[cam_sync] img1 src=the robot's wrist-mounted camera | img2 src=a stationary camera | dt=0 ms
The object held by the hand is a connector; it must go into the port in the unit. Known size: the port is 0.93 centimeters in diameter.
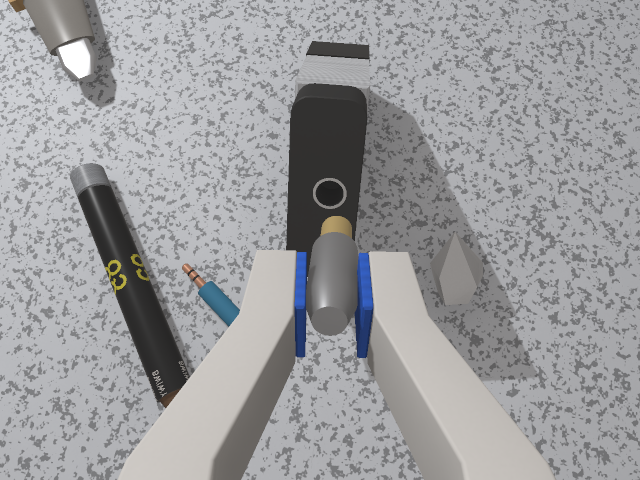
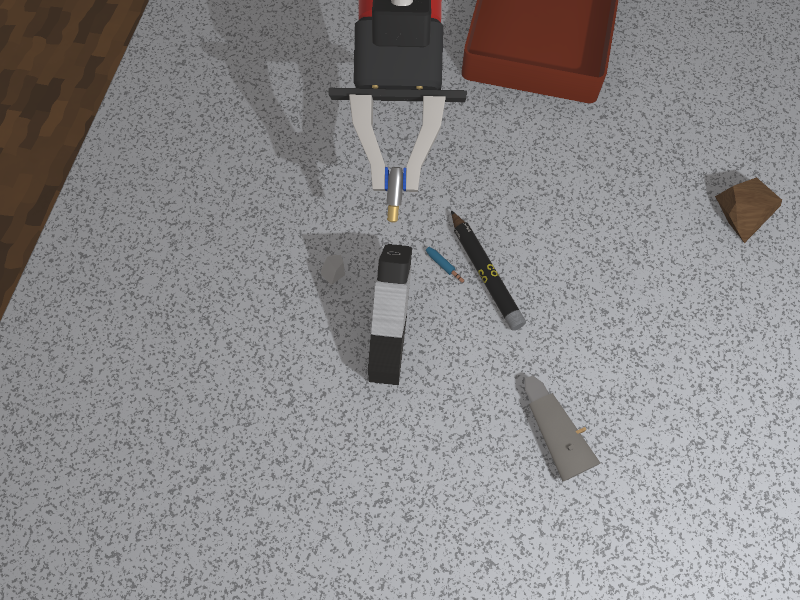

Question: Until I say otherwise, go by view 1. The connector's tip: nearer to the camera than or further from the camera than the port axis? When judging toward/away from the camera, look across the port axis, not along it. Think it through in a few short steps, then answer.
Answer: View 1: tip at [336, 227], port at [329, 193]
View 2: tip at [392, 221], port at [393, 253]
Let g be the gap along the axis, d the offset away from view 1's camera, and s the offset to the right in view 1
s ≈ 3.3 mm
In view 1 it looks 9.2 mm out along the axis: 0.42 g + 0.91 d - 0.02 s = 9.2
In view 2 it looks 25.2 mm out along the axis: 0.97 g + 0.23 d + 0.02 s = 25.2
Solving: g = 26.4 mm, d = -2.0 mm
Answer: nearer
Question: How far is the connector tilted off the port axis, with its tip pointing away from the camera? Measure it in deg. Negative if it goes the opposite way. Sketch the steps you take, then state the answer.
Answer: Tip at [336, 227]
30 mm back along its center line: [332, 286]
If it were straight, that would be at [331, 287]
The difference has a component of 0.4 px nearer to the camera
At about 3.52 px/mm, that's 0.4 / 3.52 = 0.1 mm
Its back end leans asin(0.1 / 30) = 0° that way
Answer: 0
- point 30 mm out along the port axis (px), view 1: [324, 238]
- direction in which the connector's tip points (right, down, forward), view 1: [0.07, -0.49, 0.87]
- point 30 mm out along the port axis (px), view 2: [396, 217]
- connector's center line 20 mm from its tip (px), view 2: [394, 196]
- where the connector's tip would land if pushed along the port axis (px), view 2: [389, 253]
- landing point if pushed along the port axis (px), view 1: [340, 189]
